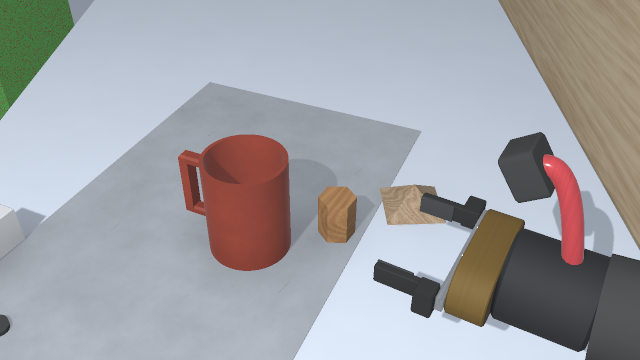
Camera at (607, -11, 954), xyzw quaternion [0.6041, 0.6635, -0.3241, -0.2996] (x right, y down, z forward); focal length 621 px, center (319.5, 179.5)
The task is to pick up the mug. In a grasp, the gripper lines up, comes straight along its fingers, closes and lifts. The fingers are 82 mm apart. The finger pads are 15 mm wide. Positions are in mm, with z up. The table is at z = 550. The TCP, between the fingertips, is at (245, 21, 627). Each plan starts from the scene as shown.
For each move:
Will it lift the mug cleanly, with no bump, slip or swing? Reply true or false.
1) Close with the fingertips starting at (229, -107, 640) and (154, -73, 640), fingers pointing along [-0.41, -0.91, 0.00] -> false
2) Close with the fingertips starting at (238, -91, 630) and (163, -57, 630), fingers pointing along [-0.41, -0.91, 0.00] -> false
